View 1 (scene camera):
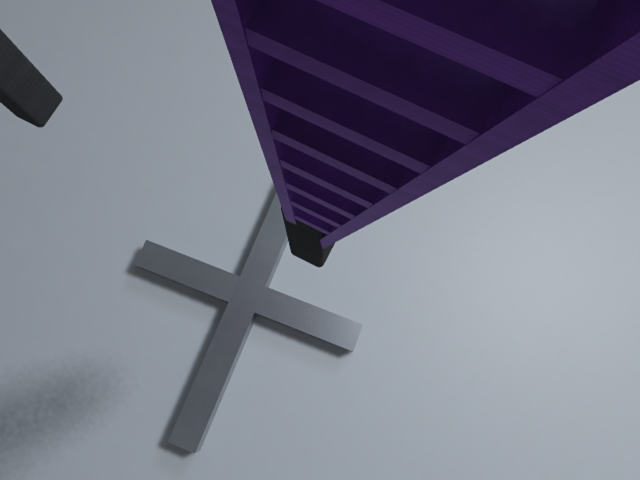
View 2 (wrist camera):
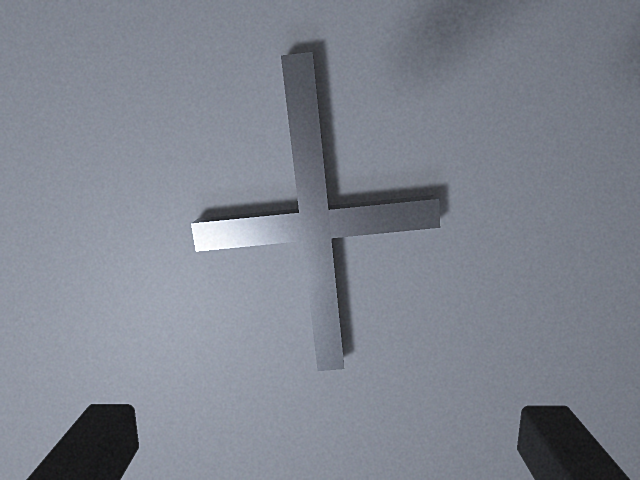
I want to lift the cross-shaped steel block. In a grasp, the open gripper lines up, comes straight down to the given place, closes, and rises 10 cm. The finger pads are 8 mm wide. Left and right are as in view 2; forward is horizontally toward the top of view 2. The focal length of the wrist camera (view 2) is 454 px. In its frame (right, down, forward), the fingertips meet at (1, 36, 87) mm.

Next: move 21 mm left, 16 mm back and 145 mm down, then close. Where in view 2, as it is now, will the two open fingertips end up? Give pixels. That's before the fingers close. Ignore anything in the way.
(214, 270) and (356, 270)

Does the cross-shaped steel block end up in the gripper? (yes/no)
yes

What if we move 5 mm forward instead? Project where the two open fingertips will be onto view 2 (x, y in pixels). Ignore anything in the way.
(135, 405) and (520, 406)

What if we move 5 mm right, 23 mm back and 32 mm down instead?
(210, 422) and (478, 423)

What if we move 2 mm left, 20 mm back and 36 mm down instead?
(187, 406) and (448, 407)

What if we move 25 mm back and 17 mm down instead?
(176, 469) and (478, 471)

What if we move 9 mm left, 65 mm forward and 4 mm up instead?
(27, 69) and (515, 66)

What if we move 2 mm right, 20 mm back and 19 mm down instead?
(186, 447) and (488, 449)

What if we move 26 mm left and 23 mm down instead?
(70, 364) and (371, 365)

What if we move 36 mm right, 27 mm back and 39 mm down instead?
(325, 421) and (579, 423)
